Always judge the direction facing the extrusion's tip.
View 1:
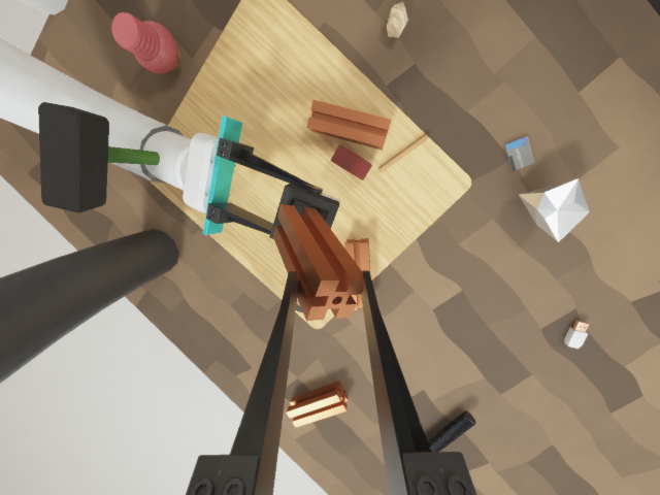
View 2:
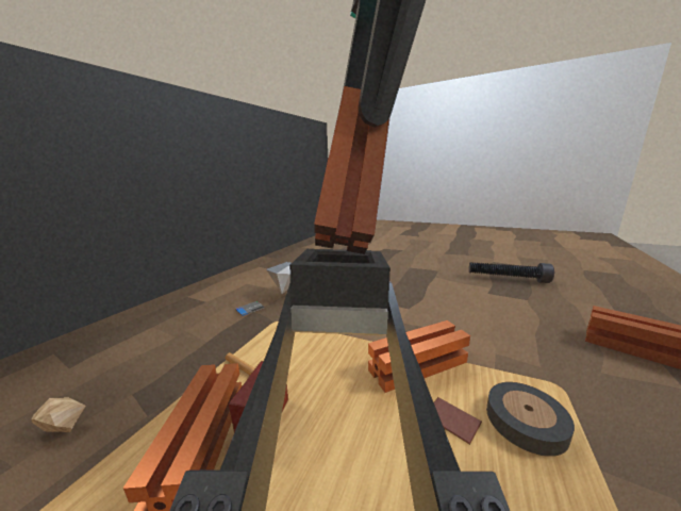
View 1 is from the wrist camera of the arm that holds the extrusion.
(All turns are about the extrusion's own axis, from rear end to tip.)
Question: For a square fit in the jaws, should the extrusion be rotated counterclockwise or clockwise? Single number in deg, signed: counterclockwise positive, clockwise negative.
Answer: -19
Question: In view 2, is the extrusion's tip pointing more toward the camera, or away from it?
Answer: toward
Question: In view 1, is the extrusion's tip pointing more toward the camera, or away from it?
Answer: away
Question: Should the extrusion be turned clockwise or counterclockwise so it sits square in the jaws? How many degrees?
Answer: clockwise, 19°
